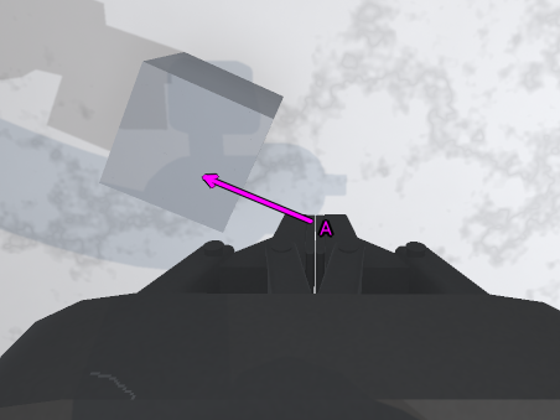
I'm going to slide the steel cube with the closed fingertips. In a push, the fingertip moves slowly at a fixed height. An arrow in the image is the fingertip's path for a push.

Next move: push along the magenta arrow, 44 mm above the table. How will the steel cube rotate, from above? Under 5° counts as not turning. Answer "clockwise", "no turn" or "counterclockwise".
clockwise
